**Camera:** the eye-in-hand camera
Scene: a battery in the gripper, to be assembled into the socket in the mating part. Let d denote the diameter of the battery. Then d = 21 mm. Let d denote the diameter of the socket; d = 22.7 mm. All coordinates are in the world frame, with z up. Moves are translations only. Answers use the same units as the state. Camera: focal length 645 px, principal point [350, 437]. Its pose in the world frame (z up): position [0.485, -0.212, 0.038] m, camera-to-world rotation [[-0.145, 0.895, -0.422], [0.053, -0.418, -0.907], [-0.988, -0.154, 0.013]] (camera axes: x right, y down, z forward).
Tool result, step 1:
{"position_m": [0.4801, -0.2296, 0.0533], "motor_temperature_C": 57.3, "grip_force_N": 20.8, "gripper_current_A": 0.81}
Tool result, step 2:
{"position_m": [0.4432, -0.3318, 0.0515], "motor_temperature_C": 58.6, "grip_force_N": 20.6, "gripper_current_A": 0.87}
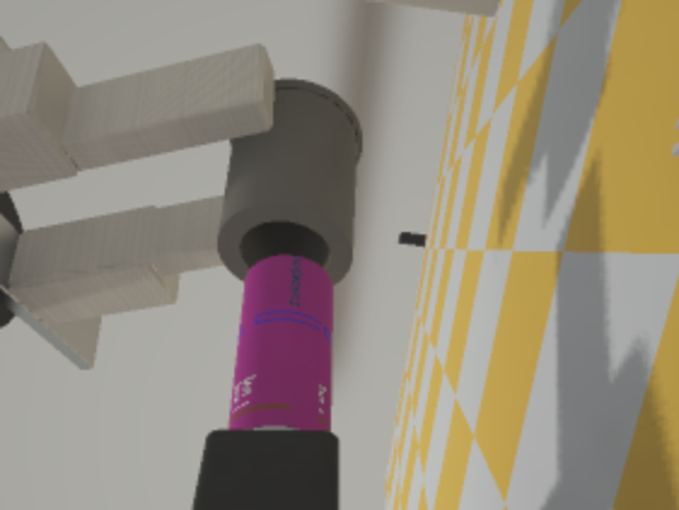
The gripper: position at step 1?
[0.4801, -0.2296, 0.0533]
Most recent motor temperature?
58.6 C
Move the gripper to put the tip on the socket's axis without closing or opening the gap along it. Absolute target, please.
[0.4434, -0.3349, 0.0535]
